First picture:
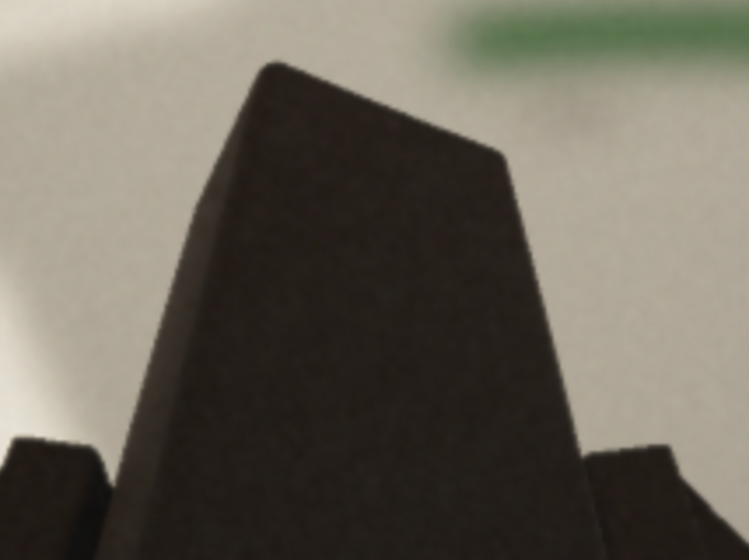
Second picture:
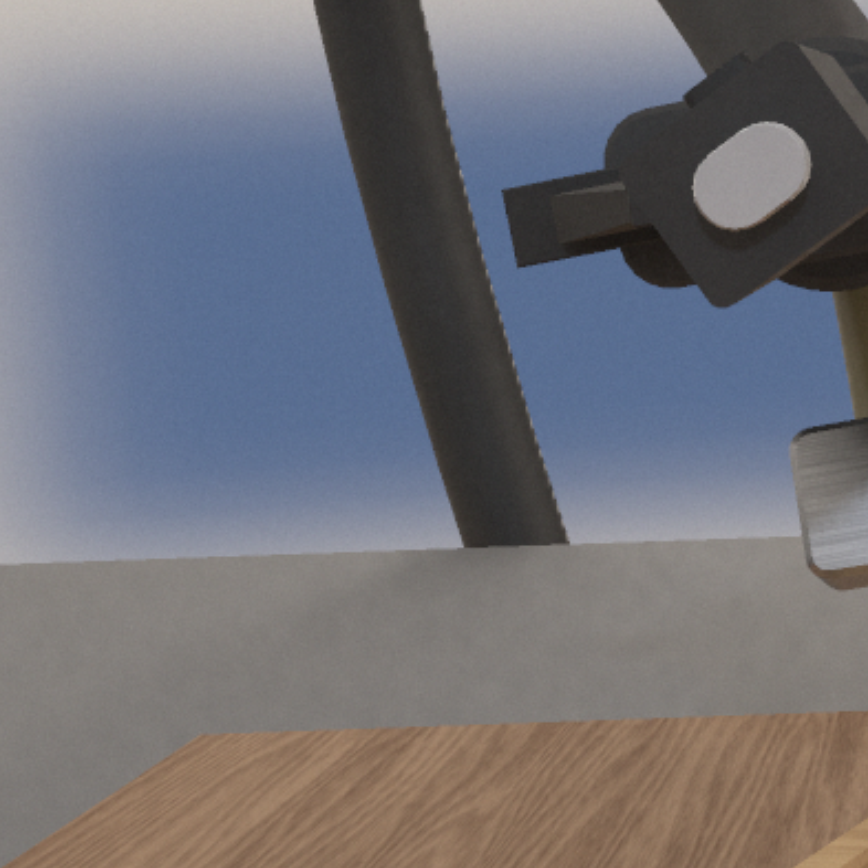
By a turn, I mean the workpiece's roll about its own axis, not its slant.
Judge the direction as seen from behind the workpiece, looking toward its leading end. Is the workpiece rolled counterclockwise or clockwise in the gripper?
clockwise

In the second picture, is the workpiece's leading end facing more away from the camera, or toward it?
toward

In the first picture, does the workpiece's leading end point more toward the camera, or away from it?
away

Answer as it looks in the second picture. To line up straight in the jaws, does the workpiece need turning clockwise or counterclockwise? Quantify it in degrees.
clockwise, 25.3°
